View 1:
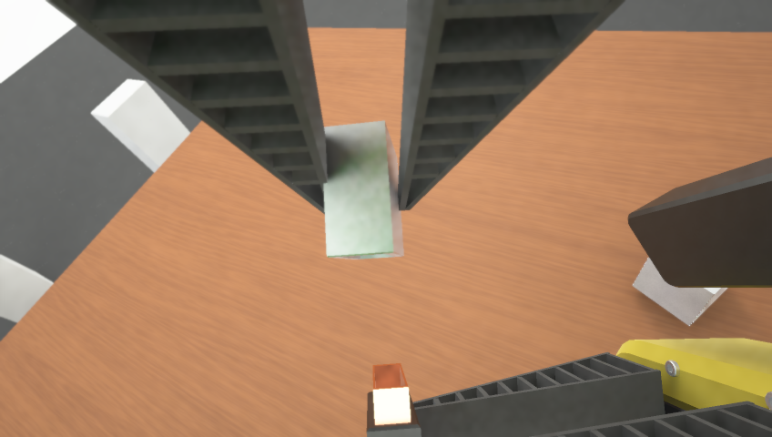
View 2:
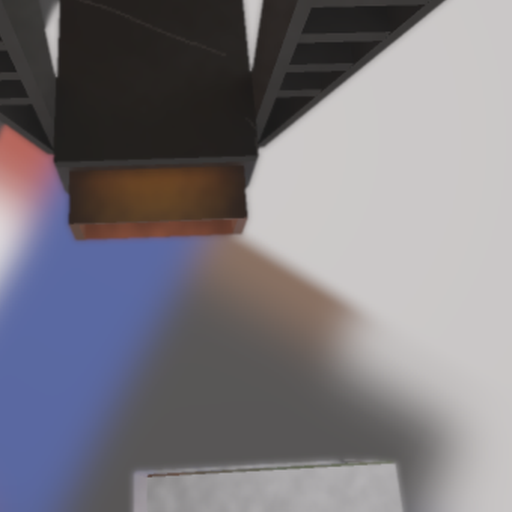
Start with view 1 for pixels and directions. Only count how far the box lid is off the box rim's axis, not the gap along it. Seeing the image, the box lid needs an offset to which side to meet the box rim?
The right
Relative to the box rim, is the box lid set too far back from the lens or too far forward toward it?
Too far forward toward the lens, 12.3 mm.
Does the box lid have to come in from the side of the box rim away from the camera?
No
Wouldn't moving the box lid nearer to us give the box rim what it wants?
No
